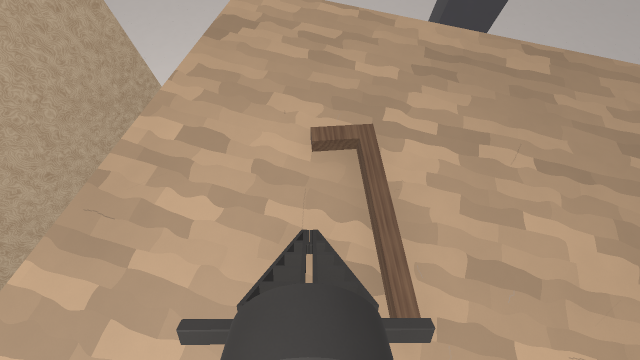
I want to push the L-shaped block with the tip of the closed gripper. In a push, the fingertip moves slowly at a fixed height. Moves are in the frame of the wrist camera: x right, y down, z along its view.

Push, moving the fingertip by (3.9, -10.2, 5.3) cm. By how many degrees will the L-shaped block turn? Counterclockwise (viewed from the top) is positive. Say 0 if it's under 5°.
-12
